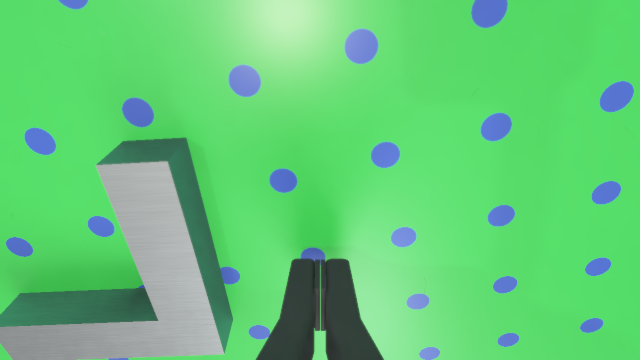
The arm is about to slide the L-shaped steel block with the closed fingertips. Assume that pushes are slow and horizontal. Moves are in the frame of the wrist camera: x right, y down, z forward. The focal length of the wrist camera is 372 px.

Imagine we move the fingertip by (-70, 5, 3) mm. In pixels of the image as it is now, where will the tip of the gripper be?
(135, 291)

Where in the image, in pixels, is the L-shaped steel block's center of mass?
(140, 288)

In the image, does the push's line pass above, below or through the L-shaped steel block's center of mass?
Through it

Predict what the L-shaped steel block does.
It slides along with almost no turn.
